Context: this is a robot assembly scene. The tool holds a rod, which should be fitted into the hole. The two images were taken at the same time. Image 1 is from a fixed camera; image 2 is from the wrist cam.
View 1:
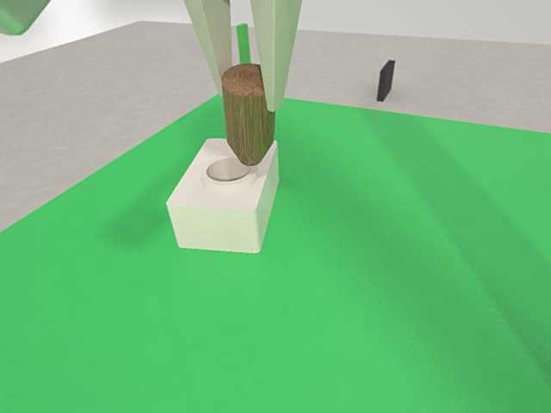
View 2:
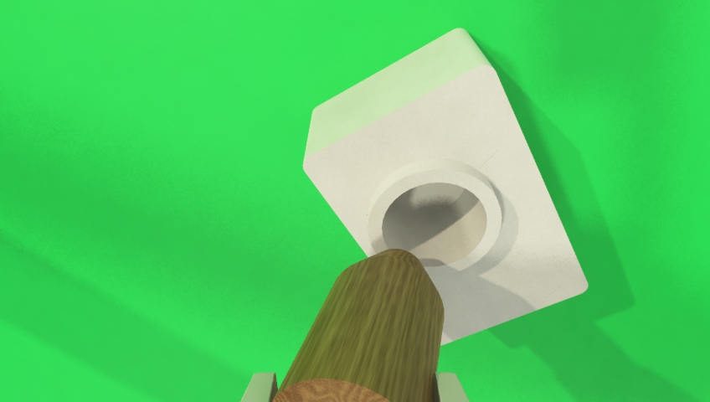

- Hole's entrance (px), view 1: (228, 169)
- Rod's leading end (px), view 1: (250, 157)
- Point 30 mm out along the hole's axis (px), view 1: (223, 129)
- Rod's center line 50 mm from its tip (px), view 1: (249, 96)
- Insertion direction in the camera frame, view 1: [0.05, 0.79, 0.61]
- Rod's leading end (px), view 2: (397, 272)
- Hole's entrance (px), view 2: (434, 227)
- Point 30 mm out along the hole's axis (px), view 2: (450, 299)
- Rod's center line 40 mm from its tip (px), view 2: (367, 365)
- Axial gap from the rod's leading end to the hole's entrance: 7.6 mm
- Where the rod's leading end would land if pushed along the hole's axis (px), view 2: (395, 256)
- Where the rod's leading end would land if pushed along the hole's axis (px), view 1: (251, 166)

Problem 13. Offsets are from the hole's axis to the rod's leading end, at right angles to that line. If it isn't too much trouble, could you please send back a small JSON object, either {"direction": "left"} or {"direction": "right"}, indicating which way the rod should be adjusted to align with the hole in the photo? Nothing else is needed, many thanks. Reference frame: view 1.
{"direction": "left"}

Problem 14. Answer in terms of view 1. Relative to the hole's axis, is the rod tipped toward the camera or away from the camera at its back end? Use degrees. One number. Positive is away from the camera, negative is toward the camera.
-17

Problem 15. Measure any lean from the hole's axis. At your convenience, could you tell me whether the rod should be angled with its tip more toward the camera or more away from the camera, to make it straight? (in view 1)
Toward

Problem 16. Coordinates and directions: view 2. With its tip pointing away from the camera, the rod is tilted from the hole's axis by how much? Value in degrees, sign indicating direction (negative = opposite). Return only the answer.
12

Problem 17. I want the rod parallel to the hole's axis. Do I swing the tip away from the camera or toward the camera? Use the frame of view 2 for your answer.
Toward
